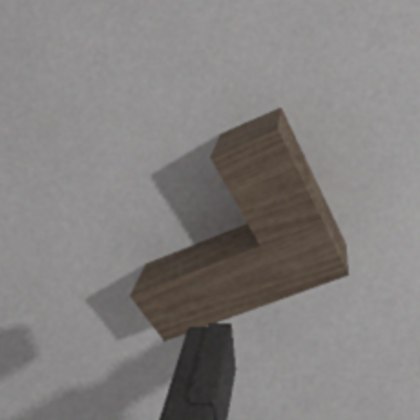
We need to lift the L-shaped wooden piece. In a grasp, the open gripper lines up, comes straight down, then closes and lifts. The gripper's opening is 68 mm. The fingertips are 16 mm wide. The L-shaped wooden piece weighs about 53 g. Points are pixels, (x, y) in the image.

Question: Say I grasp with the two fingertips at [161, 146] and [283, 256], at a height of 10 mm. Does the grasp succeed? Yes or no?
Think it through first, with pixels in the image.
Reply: Way in: a finger hits the L-shaped wooden piece at [277, 296].
Answer: No
